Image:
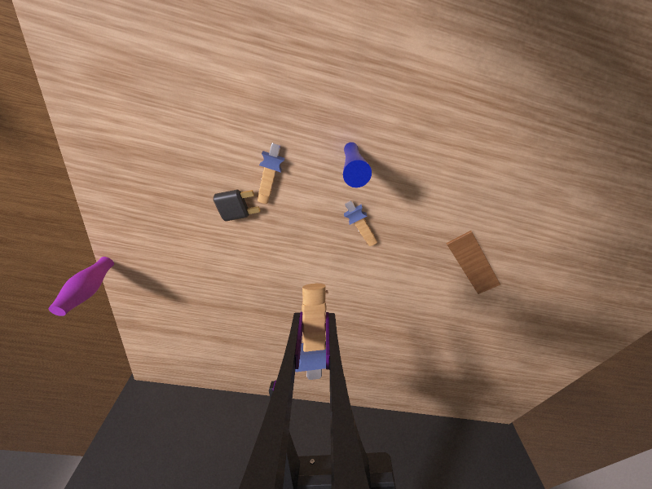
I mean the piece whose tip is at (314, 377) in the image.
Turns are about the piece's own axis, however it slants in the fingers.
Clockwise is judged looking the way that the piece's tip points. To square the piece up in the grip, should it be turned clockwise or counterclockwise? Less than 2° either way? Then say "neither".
Clockwise
